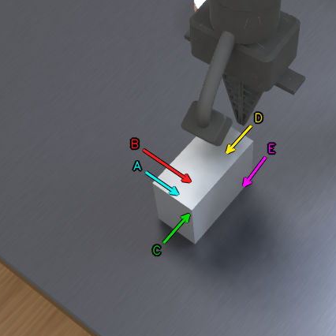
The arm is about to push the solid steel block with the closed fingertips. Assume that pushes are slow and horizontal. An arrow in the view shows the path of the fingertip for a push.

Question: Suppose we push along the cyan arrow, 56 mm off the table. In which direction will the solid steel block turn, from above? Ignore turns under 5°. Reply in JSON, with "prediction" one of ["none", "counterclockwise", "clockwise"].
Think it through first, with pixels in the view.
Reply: The push goes from (146, 172) to (177, 193).
In the view, it goes mostly right.
The center of mass is at (204, 180). Projected to the push's height, it's at (204, 172).
The push's line passes below the center of mass.
Pushing right, below the center of mass, turns it counterclockwise.
Answer: {"prediction": "counterclockwise"}
